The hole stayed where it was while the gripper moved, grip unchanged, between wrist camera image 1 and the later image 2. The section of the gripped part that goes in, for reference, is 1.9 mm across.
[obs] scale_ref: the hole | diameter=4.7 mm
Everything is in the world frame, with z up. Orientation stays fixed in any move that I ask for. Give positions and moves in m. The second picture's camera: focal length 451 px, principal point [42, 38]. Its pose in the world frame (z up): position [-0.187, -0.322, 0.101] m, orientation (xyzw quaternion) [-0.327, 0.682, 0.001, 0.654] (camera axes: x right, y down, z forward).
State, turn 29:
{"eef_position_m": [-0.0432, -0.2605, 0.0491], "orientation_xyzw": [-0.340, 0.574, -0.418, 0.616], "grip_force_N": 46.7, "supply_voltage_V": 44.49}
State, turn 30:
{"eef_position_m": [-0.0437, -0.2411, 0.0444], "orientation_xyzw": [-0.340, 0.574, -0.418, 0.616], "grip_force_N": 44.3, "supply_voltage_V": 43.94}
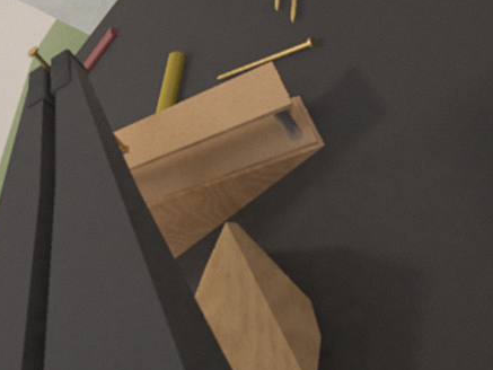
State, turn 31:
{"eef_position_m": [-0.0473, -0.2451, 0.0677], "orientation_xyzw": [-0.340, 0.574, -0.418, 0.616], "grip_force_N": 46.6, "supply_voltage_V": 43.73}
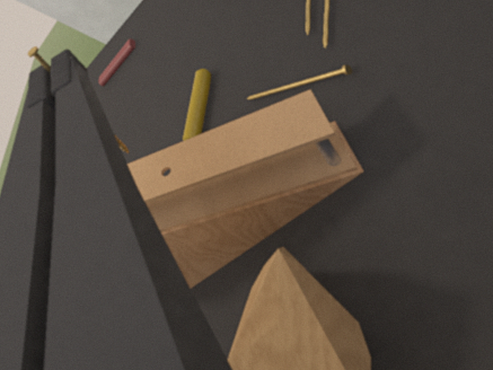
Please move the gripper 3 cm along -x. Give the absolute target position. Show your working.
Now at [-0.0473, -0.2451, 0.0677]
Move by [-0.0300, 0.0000, 0.0000]
x: -0.0473 - 0.0300 = -0.0773
y: -0.2451 + 0.0000 = -0.2451
z: 0.0677 + 0.0000 = 0.0677
Answer: [-0.0773, -0.2451, 0.0677]
